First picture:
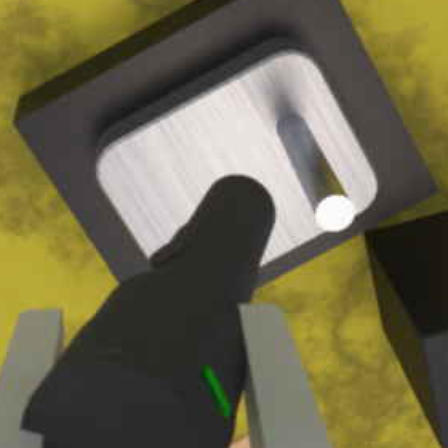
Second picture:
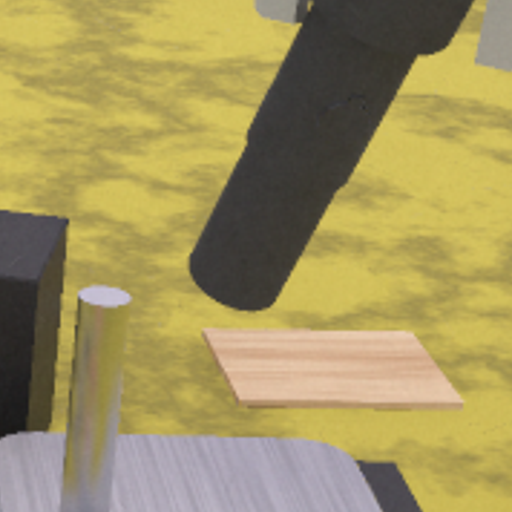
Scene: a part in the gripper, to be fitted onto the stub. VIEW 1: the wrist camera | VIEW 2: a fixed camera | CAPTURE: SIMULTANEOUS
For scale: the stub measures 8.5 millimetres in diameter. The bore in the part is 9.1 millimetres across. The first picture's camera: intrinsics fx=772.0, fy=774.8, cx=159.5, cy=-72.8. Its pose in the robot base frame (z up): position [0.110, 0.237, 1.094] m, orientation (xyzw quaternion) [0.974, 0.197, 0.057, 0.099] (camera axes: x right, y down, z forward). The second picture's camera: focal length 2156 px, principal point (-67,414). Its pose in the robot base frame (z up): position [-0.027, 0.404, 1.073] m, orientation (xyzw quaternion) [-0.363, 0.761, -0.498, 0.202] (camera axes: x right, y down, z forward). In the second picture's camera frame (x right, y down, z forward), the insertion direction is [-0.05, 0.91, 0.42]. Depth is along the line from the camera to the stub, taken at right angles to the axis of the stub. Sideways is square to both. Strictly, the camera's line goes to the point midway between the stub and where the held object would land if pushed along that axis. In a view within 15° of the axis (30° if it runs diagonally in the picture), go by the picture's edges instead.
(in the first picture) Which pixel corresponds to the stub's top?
(335,213)

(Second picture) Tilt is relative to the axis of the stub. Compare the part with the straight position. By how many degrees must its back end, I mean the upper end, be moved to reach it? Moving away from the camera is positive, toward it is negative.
+16.8°

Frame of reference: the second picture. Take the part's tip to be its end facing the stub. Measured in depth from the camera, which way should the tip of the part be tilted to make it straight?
Toward the camera

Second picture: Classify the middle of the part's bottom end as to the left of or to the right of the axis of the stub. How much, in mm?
19.4 mm right

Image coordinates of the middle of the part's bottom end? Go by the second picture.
(232,278)

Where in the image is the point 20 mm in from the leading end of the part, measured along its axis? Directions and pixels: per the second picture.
(285,178)

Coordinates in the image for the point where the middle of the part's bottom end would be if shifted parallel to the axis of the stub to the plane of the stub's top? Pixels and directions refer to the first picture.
(231,180)

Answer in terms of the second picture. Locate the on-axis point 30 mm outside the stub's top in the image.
(121,116)

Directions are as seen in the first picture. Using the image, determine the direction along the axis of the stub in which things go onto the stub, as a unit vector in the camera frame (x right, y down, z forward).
[-0.07, -0.21, 0.97]

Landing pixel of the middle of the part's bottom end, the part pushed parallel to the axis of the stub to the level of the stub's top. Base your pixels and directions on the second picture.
(224,345)

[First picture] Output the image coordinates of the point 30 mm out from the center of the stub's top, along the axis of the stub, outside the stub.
(383,308)

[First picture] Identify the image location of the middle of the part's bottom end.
(239,209)

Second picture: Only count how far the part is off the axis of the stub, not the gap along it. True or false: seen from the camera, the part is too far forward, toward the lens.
True

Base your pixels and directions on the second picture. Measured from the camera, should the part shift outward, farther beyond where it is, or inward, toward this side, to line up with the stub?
Outward

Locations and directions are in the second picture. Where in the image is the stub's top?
(104,296)

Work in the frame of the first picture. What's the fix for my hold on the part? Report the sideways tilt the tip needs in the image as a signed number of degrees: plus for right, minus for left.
-15.3°

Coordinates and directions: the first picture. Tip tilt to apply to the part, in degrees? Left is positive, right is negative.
+15.3°
